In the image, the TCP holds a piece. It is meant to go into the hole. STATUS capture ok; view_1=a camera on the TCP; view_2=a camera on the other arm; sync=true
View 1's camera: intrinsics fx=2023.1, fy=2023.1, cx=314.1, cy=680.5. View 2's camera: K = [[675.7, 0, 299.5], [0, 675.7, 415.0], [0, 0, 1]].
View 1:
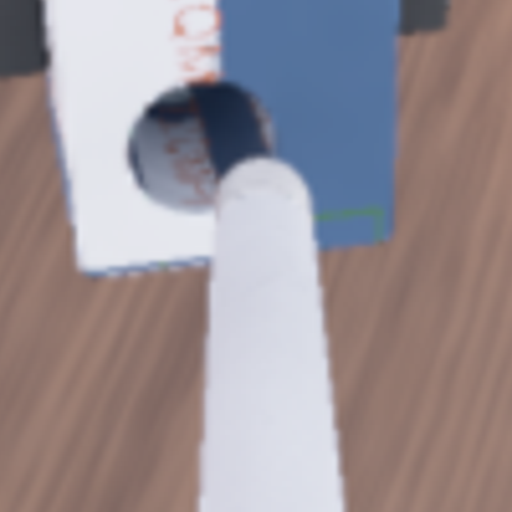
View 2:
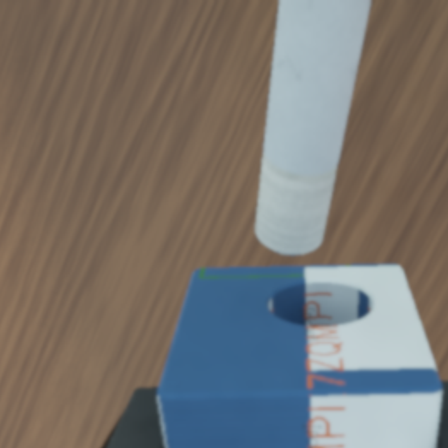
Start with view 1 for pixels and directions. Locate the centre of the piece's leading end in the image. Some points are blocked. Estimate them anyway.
(262, 204)
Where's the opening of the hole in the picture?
(202, 150)
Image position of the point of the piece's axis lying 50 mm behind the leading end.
(266, 357)
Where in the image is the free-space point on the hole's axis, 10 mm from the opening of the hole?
(216, 198)
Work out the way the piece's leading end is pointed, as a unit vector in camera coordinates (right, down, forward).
[-0.03, -0.47, 0.88]
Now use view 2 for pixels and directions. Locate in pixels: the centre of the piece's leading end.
(288, 237)
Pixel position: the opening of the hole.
(321, 301)
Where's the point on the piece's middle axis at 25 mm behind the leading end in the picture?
(313, 73)
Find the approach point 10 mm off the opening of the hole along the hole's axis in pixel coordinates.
(321, 240)
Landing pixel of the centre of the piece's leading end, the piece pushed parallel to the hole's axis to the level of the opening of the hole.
(290, 298)
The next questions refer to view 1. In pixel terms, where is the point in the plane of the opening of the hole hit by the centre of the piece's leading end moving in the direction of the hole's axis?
(246, 156)
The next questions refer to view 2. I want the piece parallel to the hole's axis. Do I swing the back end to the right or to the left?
left
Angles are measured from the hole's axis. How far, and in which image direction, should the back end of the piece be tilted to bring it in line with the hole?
9.0° to the left
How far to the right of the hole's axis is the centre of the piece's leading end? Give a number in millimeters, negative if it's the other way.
-5.0
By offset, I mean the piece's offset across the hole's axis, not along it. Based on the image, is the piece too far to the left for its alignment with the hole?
Yes
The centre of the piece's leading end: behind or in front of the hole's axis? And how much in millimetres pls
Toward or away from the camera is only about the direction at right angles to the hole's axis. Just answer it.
behind, 1.3 mm
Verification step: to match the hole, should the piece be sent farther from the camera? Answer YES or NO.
NO
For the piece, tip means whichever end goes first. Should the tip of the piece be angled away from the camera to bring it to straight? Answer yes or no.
no
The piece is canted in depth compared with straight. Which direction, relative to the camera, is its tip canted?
Away from the camera
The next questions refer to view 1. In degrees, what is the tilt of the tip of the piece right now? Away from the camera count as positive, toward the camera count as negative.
+18.8°
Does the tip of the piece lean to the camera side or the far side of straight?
It leans to the far side, by 18.8°.
